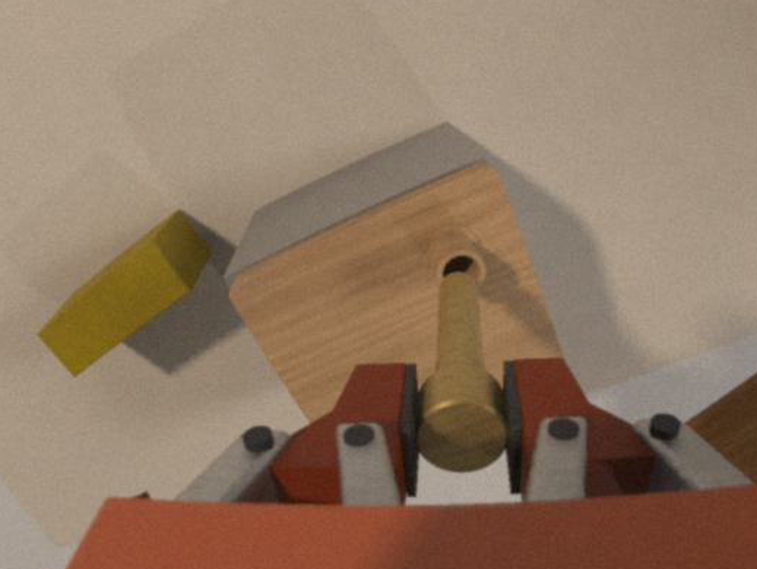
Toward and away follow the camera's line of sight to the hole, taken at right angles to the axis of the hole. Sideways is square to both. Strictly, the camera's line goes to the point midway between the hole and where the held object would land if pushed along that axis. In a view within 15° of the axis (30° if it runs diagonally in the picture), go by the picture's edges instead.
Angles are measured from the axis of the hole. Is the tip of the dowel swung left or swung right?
It's swung right.
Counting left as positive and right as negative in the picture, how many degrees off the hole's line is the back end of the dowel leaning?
9°
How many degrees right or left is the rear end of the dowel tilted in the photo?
9° left.
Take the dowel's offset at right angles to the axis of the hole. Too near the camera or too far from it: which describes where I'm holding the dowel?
Too near the camera.
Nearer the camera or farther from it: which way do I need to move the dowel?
Farther from it.
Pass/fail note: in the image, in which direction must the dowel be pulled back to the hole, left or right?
Right
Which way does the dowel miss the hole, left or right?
left
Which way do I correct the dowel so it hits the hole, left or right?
right
